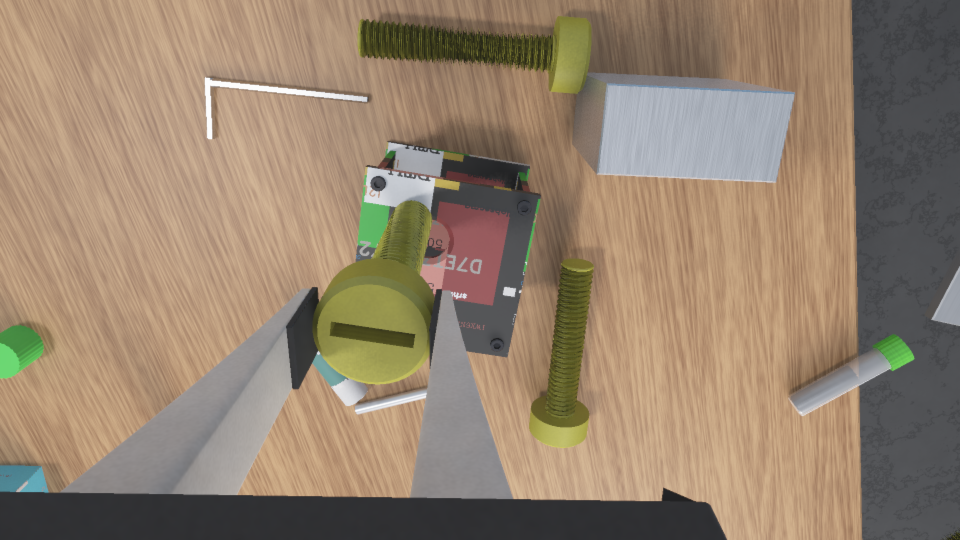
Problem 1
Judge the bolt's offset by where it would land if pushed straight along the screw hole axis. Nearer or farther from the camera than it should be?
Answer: nearer
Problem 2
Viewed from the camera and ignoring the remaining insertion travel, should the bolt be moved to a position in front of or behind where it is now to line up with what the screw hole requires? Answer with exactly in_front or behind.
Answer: behind
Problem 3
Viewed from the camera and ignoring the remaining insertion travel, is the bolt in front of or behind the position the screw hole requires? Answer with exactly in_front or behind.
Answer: in_front
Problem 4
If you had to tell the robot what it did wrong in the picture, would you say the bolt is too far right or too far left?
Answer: I'd say it's too far left.
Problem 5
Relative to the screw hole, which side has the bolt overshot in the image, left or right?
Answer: Left
